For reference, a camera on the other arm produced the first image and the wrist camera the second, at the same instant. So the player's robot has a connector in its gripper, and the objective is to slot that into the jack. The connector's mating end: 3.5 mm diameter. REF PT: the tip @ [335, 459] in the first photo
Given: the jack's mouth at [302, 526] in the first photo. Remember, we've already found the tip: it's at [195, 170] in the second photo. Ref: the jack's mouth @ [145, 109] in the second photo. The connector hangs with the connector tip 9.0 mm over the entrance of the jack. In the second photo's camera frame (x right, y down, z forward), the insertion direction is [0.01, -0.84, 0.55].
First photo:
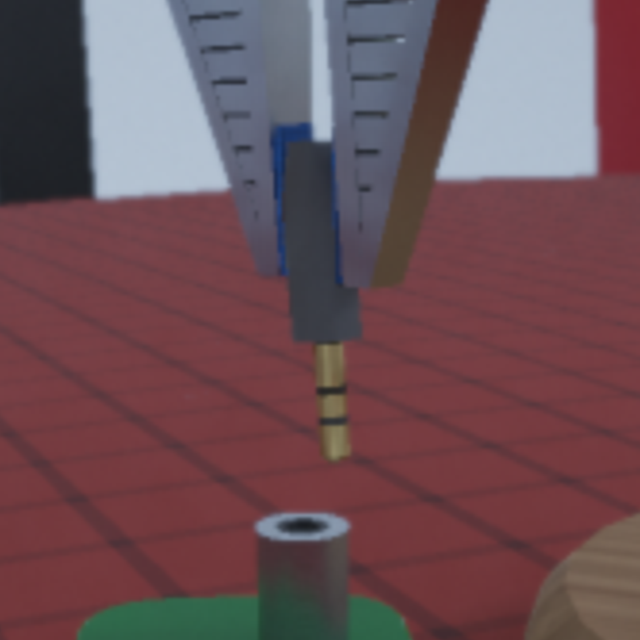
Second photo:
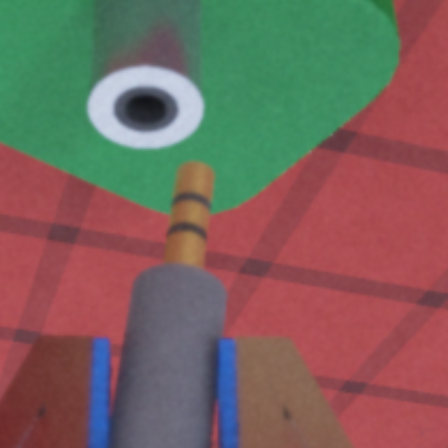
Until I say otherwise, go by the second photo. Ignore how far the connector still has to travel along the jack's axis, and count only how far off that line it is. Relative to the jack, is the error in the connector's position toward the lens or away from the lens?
Toward the lens
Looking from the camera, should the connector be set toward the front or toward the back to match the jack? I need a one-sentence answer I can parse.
It should be set toward the back.
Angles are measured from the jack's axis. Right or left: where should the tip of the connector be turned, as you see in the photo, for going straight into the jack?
left
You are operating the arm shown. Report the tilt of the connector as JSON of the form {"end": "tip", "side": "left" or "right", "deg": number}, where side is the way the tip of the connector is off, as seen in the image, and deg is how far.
{"end": "tip", "side": "right", "deg": 6}
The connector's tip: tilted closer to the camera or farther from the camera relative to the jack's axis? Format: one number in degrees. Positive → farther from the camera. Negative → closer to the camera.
2
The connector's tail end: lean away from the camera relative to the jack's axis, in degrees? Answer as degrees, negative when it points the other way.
-2
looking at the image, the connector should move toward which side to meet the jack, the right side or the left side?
the left side
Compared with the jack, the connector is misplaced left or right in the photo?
Right
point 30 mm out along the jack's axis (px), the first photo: [295, 277]
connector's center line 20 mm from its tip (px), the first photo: [323, 287]
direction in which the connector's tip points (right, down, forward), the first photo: [0.09, 0.96, 0.27]
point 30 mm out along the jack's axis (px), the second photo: [140, 375]
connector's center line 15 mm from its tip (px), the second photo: [178, 302]
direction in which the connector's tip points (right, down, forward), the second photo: [0.13, -0.81, 0.57]
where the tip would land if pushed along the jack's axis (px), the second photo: [194, 99]
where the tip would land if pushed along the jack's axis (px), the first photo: [336, 532]
